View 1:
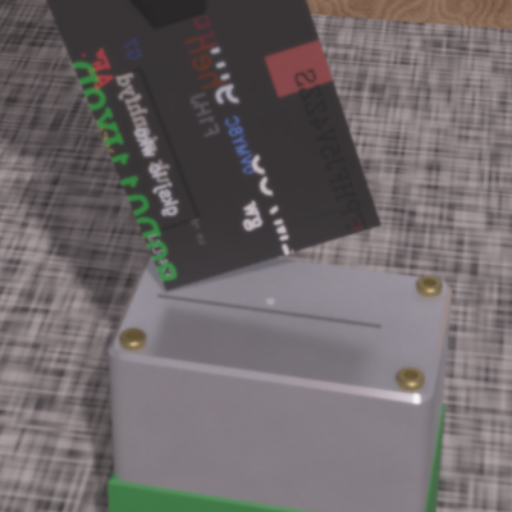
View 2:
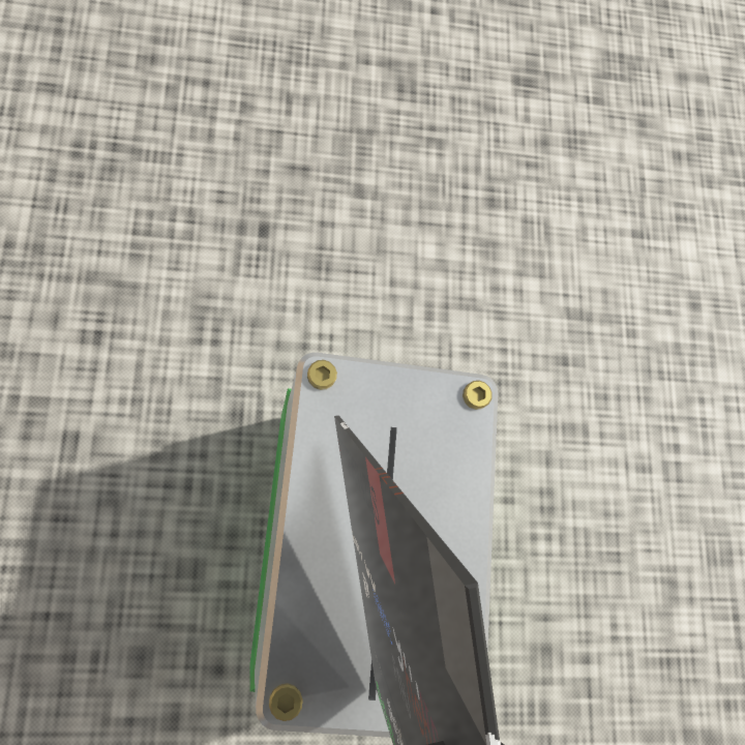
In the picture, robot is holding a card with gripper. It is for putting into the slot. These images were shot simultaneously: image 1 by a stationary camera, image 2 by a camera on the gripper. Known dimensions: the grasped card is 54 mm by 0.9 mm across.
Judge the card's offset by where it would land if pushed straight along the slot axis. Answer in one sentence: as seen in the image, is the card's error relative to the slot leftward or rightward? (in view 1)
Its error is rightward.
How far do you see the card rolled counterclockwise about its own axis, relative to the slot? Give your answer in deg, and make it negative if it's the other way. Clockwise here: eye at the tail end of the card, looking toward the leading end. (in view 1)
17
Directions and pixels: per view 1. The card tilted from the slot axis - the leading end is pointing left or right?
right
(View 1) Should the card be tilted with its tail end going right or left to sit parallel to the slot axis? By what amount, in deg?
18° right
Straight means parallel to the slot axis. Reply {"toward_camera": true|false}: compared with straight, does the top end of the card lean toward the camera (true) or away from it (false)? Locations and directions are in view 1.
{"toward_camera": false}
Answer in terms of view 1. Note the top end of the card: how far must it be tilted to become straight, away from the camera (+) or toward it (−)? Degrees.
-2°
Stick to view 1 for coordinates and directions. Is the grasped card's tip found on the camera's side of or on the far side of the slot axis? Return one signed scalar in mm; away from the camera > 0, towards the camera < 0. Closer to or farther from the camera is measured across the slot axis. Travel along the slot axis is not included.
6.9
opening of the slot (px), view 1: (267, 310)
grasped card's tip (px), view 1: (273, 258)
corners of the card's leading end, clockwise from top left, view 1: (171, 287), (375, 225), (376, 227), (171, 290)
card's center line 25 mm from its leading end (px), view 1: (241, 172)
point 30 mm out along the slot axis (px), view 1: (268, 208)
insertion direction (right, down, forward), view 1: [0.01, 0.84, 0.54]
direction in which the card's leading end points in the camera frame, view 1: [0.31, 0.83, 0.46]
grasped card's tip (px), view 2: (357, 554)
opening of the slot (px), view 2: (383, 556)
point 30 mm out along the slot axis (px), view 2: (417, 558)
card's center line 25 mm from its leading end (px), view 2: (378, 607)
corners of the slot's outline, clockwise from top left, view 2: (390, 430), (396, 431), (375, 695), (368, 695)
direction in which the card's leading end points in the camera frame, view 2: [-0.14, -0.06, 0.99]
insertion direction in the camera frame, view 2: [-0.16, 0.25, 0.96]
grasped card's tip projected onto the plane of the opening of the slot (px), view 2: (350, 554)
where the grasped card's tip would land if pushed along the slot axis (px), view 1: (272, 293)
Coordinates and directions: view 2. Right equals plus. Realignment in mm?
7.0 mm
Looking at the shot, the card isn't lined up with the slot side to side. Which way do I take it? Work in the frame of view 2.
Right
